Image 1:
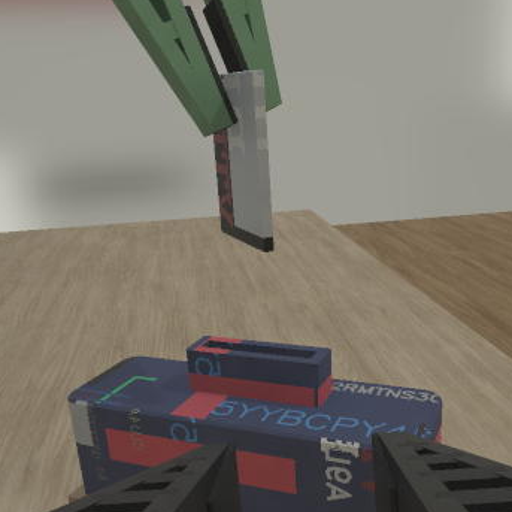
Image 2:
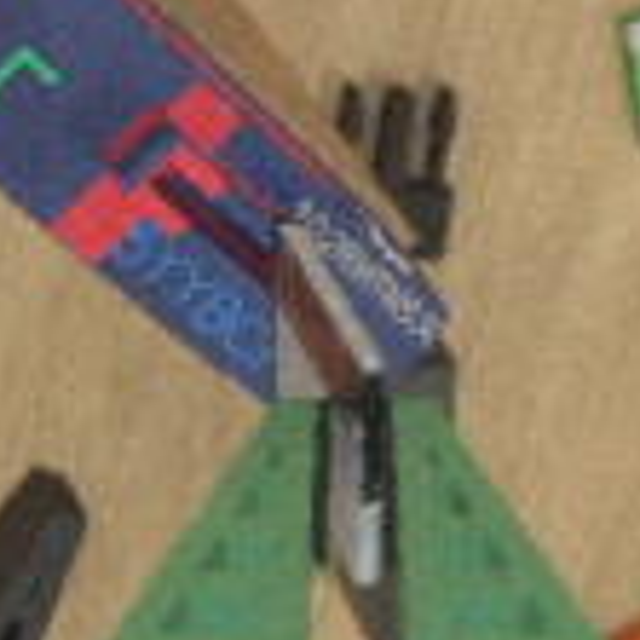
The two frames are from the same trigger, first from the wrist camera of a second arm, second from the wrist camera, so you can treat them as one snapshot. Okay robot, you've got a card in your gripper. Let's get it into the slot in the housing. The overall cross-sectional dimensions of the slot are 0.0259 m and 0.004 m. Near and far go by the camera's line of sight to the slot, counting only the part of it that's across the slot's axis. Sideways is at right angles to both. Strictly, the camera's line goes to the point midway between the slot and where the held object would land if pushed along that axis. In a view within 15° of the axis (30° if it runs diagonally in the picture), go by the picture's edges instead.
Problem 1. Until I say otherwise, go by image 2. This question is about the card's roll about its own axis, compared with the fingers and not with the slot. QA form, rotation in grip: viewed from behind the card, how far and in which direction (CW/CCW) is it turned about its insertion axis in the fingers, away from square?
1.6° CW

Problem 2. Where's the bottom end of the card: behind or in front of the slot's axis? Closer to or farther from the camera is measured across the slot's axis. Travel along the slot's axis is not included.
In front

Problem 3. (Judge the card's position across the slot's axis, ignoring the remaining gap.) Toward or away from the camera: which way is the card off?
Toward the camera

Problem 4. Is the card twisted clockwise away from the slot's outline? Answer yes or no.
Yes

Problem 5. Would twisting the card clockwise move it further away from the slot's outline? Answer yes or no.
Yes
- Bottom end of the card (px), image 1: [245, 241]
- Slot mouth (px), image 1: [257, 349]
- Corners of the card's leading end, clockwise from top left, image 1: [221, 232], [230, 231], [274, 251], [263, 252]
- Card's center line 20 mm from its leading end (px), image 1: [238, 139]
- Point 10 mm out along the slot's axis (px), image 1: [254, 304]
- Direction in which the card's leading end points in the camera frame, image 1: [0.04, 0.93, 0.36]
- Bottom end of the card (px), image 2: [280, 314]
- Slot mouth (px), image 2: [231, 238]
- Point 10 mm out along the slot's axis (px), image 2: [251, 276]
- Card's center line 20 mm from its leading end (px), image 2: [333, 412]
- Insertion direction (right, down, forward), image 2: [-0.29, -0.40, 0.87]
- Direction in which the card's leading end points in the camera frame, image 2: [-0.29, -0.40, 0.87]
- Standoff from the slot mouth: 23.2 mm
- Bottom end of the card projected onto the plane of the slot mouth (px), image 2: [231, 221]
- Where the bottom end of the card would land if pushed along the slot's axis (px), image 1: [253, 345]
